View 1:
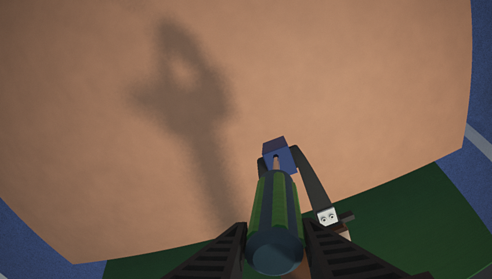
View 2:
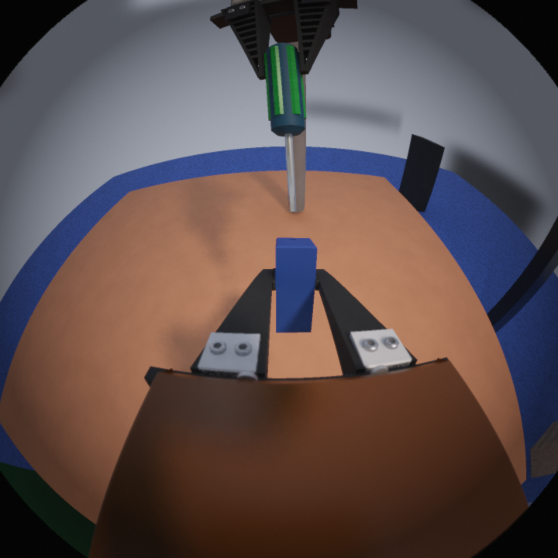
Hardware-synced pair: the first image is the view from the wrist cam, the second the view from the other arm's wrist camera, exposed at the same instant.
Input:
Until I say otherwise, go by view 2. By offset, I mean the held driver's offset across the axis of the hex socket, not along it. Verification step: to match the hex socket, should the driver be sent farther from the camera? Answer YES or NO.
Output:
NO

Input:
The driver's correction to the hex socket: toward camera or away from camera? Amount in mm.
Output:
Toward camera, 1.6 mm.

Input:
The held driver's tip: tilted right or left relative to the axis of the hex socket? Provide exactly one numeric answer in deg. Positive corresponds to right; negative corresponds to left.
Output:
3

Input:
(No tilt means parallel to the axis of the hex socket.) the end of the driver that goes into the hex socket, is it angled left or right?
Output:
right

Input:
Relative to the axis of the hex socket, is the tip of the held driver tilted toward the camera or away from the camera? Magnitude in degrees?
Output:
away, 3°

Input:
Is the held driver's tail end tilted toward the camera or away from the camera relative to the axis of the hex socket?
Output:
toward

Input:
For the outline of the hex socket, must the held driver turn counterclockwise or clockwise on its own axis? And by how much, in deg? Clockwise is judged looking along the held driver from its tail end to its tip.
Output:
Unclear from this view: somewhere between 13° clockwise and 29° counterclockwise. I'd look again from closer, or from another side.

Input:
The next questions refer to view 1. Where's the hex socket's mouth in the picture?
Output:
[275, 156]

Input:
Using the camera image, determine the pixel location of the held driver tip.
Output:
[276, 159]

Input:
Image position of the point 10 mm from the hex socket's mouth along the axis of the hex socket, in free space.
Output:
[276, 159]

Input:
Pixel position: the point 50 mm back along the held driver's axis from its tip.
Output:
[275, 185]

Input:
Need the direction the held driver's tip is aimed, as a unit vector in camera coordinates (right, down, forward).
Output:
[0.10, -0.23, 0.97]

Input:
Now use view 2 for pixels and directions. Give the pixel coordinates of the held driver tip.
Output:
[292, 211]

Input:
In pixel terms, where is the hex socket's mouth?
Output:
[292, 239]

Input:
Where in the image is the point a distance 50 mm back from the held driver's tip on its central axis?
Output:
[288, 130]

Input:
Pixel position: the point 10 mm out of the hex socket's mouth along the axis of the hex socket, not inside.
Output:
[292, 222]

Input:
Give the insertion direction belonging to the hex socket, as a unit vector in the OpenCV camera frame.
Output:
[0.00, 0.93, 0.37]

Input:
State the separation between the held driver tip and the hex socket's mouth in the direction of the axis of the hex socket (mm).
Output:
16.7 mm

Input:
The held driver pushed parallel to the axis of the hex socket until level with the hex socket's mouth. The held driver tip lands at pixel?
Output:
[292, 238]

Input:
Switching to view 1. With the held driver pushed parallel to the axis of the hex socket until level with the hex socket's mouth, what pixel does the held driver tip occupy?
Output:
[275, 154]
